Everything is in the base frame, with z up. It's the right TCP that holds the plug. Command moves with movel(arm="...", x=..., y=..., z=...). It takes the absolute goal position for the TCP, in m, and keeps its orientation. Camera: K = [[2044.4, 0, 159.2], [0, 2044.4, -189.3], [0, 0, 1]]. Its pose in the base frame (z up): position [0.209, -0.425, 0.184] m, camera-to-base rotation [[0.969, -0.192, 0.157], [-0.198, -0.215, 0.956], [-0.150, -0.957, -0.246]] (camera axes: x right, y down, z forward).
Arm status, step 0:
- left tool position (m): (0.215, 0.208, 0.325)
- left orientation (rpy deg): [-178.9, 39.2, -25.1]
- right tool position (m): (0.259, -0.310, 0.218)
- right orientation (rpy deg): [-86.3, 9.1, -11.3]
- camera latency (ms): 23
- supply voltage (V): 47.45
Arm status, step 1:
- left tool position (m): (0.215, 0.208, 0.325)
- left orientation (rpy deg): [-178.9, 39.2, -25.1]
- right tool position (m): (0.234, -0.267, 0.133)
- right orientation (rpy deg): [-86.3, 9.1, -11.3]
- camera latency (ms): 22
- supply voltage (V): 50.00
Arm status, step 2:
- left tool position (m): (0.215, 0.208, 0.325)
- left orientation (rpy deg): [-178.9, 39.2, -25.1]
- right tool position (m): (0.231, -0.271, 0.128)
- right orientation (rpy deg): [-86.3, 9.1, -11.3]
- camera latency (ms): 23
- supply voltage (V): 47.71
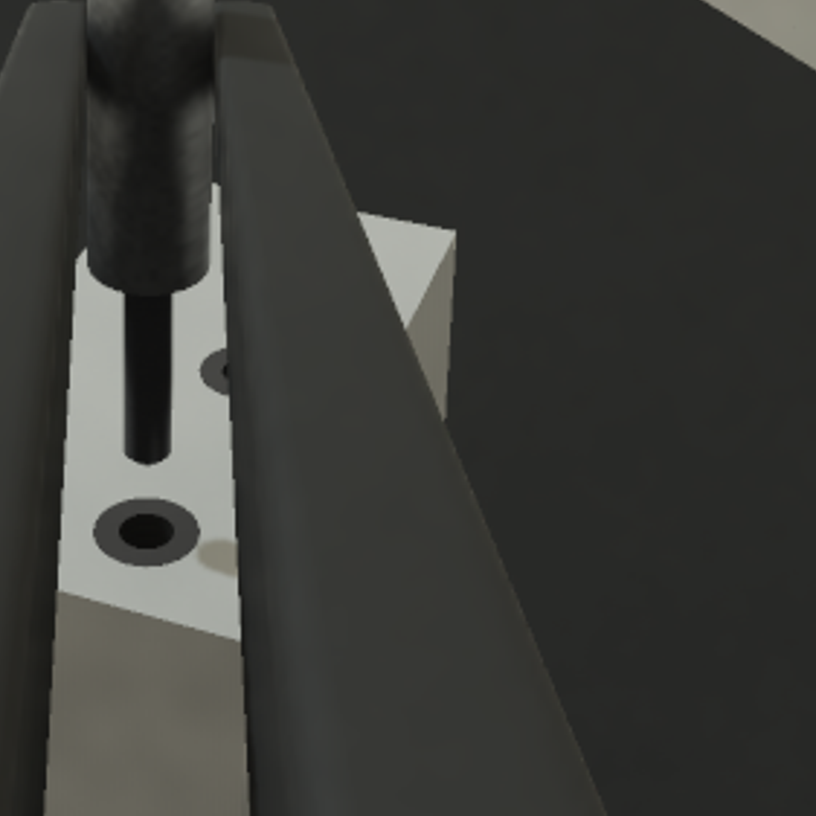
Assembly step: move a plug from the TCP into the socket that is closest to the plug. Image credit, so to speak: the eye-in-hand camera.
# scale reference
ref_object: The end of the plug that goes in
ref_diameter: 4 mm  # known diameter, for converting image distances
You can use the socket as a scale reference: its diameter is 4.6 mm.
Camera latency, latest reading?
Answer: 23 ms
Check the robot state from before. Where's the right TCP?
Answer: (0.231, -0.271, 0.128)
